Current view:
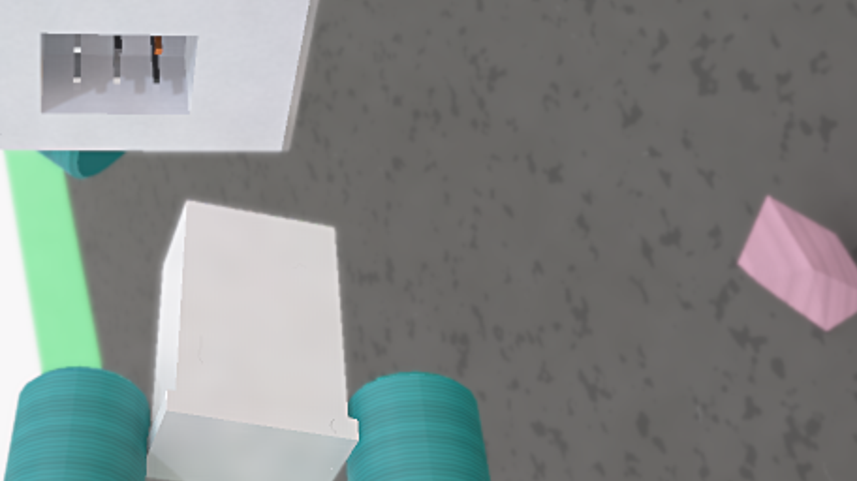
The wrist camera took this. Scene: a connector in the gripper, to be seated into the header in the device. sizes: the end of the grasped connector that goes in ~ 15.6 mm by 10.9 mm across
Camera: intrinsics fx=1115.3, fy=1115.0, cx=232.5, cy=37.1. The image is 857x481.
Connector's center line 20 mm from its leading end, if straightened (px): [270, 417]

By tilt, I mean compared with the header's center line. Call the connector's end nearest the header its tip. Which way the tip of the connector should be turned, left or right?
It should be turned to the left.

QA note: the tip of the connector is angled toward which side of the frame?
Right

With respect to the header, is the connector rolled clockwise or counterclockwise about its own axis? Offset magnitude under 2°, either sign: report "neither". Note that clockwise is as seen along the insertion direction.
Clockwise
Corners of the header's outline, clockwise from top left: [40, 33], [198, 36], [189, 114], [40, 113]
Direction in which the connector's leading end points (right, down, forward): [0.01, -0.65, 0.76]
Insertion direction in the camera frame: [-0.09, -0.65, 0.76]

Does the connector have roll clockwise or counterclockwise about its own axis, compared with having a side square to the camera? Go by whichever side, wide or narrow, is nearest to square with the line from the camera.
Clockwise

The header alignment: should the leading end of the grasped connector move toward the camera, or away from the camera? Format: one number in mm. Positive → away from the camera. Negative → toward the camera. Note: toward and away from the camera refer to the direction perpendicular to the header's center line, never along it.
-14

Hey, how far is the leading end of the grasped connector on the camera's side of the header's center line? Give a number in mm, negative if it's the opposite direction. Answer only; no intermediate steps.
-14
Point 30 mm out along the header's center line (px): [123, 317]
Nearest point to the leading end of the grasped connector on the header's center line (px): [119, 160]
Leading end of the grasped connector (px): [247, 244]
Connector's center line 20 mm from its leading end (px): [246, 418]
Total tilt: 6°
